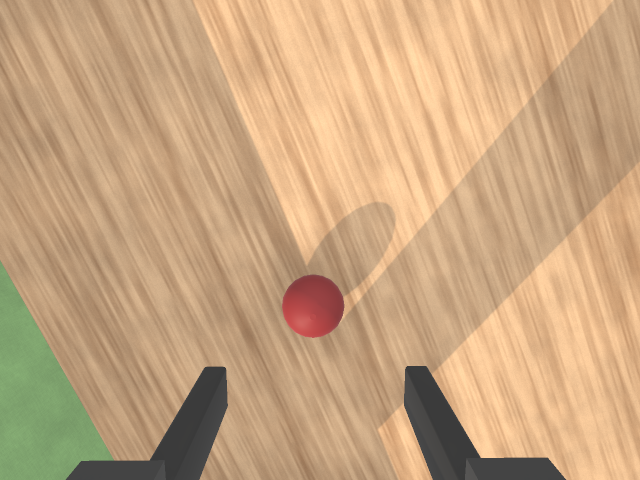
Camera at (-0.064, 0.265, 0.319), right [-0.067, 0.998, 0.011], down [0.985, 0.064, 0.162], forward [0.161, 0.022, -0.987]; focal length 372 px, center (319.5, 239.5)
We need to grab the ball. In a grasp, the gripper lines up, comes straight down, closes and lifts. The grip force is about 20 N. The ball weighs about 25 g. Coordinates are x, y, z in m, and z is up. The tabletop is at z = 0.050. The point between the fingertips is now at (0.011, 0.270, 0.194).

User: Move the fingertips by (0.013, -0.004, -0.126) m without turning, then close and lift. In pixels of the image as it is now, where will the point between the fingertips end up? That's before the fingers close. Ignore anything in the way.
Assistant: (309, 304)

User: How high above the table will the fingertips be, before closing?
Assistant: 0.018 m

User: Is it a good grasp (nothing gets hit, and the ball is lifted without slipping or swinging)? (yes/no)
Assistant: yes

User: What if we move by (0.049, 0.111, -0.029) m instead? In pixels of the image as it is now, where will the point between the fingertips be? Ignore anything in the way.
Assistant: (544, 461)
